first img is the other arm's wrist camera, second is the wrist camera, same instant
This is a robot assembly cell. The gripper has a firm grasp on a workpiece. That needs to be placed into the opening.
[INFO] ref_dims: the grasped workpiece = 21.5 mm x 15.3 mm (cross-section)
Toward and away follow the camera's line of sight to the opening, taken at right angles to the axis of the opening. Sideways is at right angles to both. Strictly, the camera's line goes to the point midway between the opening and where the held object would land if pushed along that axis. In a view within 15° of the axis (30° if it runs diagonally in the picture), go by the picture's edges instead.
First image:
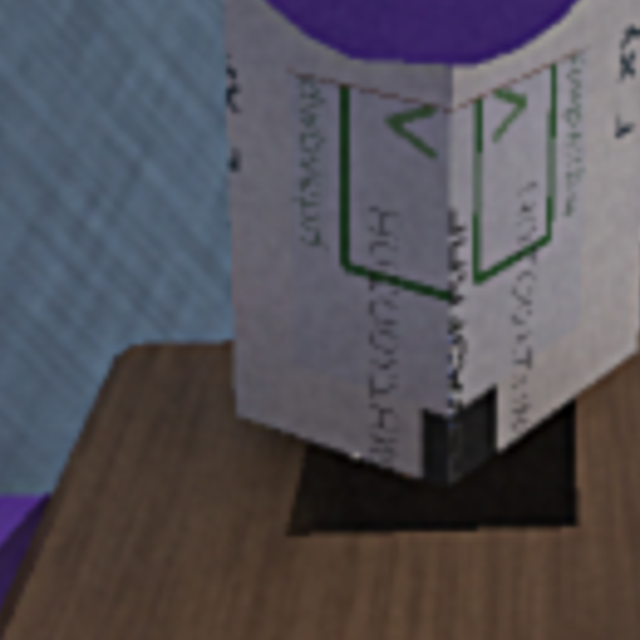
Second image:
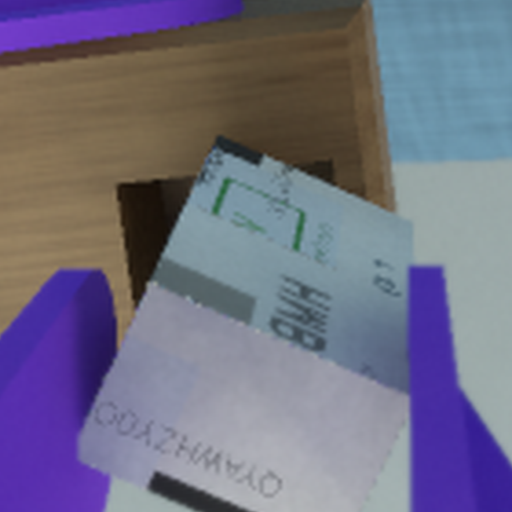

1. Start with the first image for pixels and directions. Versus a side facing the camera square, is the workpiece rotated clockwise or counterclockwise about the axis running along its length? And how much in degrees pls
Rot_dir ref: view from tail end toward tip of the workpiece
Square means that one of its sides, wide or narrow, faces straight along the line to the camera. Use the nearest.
clockwise, 34 degrees
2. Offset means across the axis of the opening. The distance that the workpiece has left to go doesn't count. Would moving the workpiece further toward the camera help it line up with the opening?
Yes
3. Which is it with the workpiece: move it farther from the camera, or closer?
Move it closer to the camera, 5 mm.
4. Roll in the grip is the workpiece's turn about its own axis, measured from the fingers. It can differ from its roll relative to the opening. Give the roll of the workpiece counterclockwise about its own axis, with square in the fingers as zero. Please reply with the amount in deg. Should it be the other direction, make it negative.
-26
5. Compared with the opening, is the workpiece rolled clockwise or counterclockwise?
clockwise
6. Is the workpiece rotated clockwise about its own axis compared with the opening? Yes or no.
yes
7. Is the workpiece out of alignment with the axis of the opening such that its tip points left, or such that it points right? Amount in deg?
left, 3 degrees
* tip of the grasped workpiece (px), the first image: [444, 381]
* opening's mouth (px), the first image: [441, 434]
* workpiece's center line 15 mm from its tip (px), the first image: [446, 153]
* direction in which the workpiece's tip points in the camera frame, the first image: [-0.03, 0.94, 0.34]
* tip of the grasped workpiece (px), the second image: [284, 244]
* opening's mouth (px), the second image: [234, 248]
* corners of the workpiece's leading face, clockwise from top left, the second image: [218, 134], [413, 222], [349, 350], [157, 265]
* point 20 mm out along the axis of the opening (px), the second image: [207, 310]
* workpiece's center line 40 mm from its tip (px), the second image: [243, 422]
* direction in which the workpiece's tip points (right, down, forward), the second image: [0.00, -0.20, 0.98]
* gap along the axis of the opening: 1 mm
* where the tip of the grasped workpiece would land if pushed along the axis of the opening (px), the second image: [285, 241]
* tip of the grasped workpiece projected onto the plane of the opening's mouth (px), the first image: [445, 394]
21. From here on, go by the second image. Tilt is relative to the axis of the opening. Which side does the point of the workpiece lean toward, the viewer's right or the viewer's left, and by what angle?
The viewer's left, 2°
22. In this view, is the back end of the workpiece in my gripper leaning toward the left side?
No
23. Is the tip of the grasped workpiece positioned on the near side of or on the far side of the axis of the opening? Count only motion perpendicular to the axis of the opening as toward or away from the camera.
near side
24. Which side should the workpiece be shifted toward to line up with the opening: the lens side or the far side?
the far side
